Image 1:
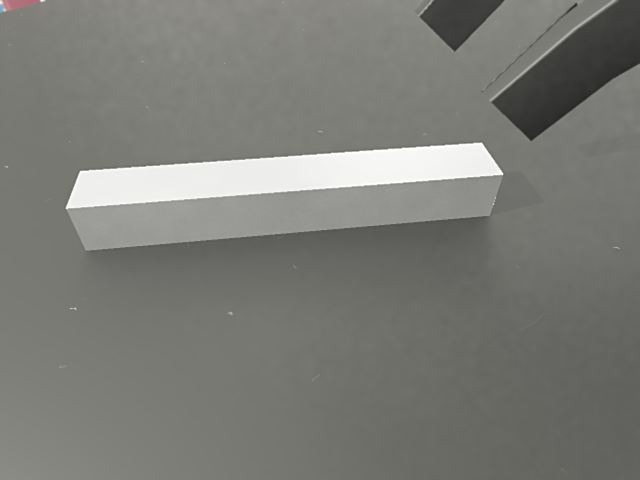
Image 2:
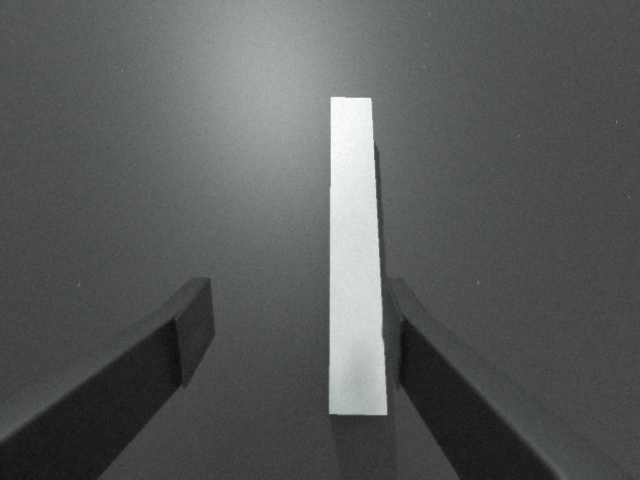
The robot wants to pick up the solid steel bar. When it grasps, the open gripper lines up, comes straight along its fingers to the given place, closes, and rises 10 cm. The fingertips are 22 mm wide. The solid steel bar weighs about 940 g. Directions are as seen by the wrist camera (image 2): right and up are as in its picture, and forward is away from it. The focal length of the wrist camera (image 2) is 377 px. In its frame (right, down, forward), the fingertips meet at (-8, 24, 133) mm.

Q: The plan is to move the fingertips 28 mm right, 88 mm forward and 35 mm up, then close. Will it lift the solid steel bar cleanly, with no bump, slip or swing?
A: Yes

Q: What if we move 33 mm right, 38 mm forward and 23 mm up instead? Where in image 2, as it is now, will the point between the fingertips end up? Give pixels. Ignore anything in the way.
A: (375, 242)

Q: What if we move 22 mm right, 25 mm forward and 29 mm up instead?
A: (353, 227)
